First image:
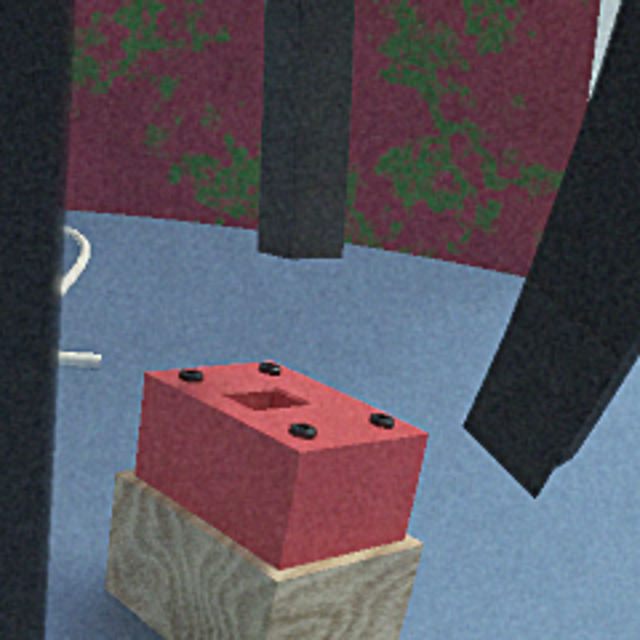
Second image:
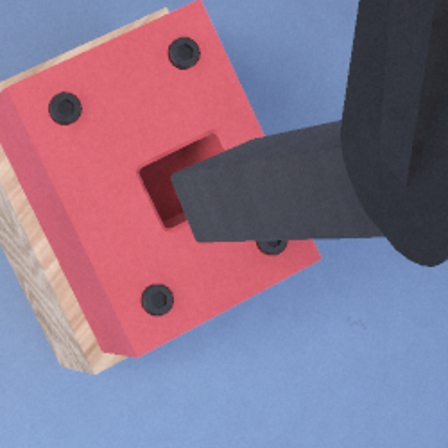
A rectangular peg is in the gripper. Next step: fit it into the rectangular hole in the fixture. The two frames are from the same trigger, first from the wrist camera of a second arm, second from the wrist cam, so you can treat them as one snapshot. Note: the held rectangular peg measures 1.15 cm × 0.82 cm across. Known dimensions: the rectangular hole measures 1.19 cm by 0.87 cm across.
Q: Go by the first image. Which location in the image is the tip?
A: (299, 254)
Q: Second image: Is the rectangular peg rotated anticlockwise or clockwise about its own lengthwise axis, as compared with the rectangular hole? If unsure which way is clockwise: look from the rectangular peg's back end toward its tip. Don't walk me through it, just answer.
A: Clockwise
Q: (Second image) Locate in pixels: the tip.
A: (227, 190)
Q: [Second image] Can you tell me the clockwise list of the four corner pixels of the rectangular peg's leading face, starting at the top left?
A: (169, 175), (257, 136), (283, 204), (196, 244)
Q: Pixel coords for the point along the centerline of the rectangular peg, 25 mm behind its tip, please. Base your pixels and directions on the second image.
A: (332, 176)
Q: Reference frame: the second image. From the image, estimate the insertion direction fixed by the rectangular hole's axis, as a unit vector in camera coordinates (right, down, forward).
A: [-0.28, 0.04, 0.96]
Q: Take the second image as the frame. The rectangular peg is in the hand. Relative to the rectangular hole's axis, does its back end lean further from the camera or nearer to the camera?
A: Further
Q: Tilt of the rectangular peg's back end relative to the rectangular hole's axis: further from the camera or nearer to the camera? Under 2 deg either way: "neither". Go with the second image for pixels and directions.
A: Further
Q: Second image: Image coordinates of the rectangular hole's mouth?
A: (192, 180)
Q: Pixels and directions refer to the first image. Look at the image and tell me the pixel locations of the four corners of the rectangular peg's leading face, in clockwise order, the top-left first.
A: (255, 251), (309, 250), (344, 258), (289, 259)
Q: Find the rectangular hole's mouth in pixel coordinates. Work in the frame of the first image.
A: (265, 398)
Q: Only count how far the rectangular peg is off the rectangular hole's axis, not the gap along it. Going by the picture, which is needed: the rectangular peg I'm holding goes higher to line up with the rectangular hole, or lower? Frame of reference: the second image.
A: higher
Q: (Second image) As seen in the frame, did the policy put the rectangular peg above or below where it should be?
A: Below
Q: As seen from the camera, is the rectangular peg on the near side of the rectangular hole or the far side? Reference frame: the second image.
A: near
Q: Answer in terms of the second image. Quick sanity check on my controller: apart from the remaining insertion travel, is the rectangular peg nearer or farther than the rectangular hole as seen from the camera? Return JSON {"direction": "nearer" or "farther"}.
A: {"direction": "nearer"}
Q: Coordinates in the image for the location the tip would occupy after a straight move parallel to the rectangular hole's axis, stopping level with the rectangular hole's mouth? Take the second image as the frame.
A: (166, 205)
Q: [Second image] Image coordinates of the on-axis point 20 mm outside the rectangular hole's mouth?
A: (246, 164)
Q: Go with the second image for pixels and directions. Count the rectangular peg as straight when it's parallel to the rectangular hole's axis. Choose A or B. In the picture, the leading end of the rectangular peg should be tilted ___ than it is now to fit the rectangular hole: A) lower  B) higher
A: A
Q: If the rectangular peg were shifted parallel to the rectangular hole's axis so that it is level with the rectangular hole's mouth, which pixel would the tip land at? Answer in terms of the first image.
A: (280, 393)
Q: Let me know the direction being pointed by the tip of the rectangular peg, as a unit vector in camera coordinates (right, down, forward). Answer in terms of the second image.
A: [-0.34, 0.00, 0.94]
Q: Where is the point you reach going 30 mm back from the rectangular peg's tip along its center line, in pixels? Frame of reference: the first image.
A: (308, 66)
